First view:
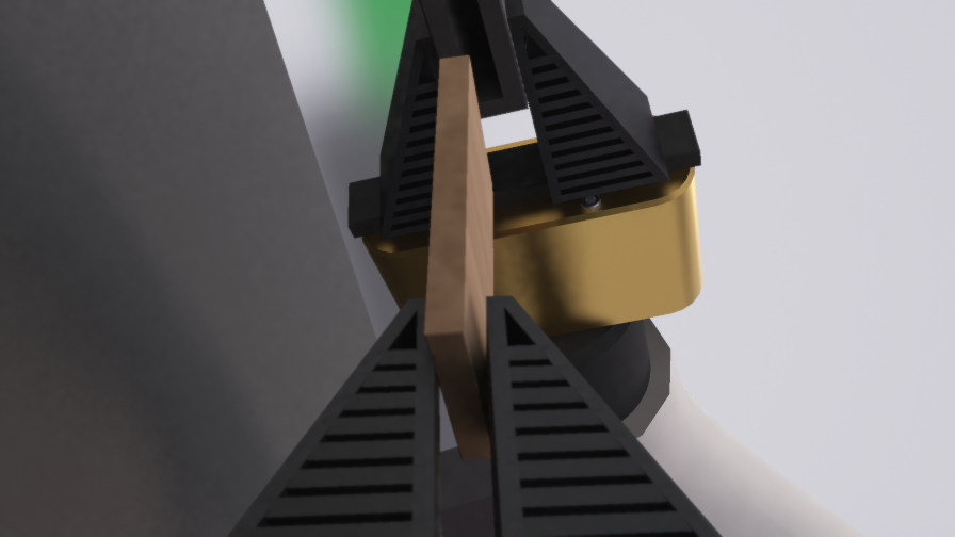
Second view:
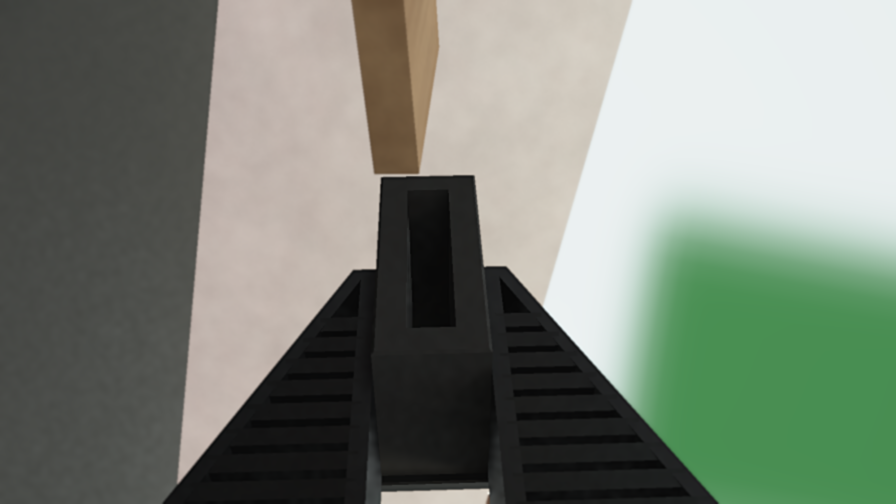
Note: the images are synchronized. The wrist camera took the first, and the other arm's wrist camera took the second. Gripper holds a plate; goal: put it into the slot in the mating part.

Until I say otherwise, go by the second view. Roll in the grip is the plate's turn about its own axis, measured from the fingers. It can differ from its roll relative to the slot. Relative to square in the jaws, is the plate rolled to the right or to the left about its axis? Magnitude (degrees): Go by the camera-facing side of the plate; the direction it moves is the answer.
right, 8 degrees
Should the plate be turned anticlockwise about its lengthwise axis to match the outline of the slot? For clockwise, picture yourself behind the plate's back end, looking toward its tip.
yes
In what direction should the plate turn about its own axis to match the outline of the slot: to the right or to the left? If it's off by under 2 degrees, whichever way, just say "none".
right
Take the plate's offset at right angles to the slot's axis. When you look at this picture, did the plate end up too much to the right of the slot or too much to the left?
left
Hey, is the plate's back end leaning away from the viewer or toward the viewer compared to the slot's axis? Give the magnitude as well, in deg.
toward, 1 degree
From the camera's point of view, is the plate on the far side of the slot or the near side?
The near side
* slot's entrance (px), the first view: (470, 36)
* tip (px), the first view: (468, 126)
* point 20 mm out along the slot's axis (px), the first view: (473, 93)
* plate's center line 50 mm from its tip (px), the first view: (463, 335)
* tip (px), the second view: (410, 105)
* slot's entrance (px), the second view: (429, 251)
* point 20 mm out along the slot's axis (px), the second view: (426, 135)
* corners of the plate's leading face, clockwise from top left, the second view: (402, 49), (439, 48), (419, 175), (374, 175)
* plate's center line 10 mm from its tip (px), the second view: (403, 32)
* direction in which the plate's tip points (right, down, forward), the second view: [0.05, 0.76, 0.65]
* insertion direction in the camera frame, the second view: [0.00, 0.78, 0.63]
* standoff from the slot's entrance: 26 mm
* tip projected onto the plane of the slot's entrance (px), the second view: (416, 263)
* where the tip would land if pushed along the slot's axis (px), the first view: (464, 50)
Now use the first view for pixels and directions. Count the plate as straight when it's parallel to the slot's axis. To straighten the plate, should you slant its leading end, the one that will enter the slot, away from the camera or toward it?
away
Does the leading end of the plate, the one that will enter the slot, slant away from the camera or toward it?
toward
